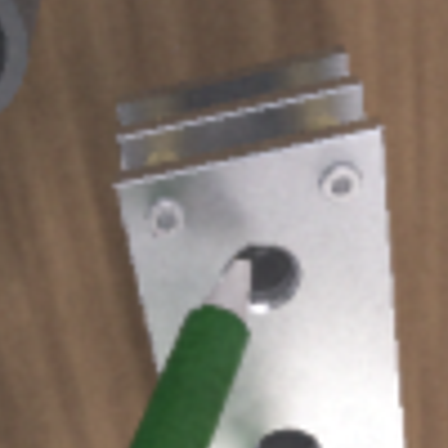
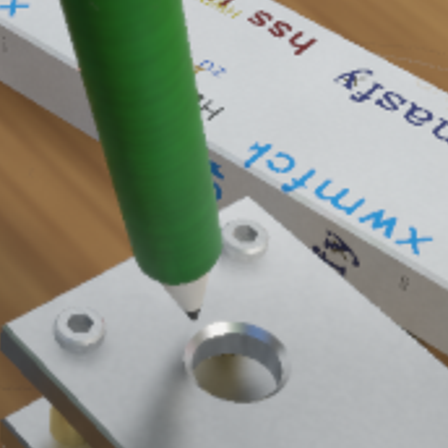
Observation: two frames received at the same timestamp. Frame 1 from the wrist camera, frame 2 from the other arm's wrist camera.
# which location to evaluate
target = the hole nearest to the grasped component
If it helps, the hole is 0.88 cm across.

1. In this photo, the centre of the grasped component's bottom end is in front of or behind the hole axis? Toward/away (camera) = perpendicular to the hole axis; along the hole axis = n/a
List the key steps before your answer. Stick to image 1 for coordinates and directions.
Image 1: leading end at (250, 246), hole at (261, 278)
Image 2: leading end at (194, 317), hole at (237, 361)
Let g be the gap along the axis, d the offset away from image 1's camera, and s the offset to the right in image 1
s ≈ -0.5 mm
In image 1 it looks -4.2 mm out along the axis: 0.51 g + 0.86 d = -4.2
In image 2 it looks 3.5 mm out along the axis: 0.66 g - 0.47 d + 0.58 s = 3.5
Solving: g = 1.6 mm, d = -5.8 mm
Answer: in front

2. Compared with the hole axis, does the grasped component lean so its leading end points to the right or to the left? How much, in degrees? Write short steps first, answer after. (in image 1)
Leading end at (250, 246)
30 mm back along its center line: (181, 416)
If it were straight, that would be at (277, 385)
The difference has a component of 101.6 px to the left
At about 9.57 px/mm, that's 101.6 / 9.57 = 10.6 mm
Its rear end leans asin(10.6 / 30) = 21° that way, so its leading end points to the right
Answer: right, 21°

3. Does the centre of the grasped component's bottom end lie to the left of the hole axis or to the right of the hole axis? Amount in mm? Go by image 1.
left, 0.5 mm

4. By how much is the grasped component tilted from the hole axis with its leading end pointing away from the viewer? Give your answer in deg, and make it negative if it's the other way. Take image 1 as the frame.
-7
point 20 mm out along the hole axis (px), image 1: (278, 366)
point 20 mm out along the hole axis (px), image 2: (265, 209)
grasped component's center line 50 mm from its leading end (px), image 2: (125, 19)
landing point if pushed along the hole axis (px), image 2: (192, 327)
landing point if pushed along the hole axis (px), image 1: (249, 240)

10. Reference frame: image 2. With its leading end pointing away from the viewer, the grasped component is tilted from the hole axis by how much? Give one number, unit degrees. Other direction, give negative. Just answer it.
20

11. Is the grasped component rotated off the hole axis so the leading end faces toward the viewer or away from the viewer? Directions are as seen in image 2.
away

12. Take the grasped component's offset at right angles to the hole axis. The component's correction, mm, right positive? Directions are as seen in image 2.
4.8 mm

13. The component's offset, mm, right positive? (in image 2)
-4.8 mm

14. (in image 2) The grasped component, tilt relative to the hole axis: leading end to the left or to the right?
right
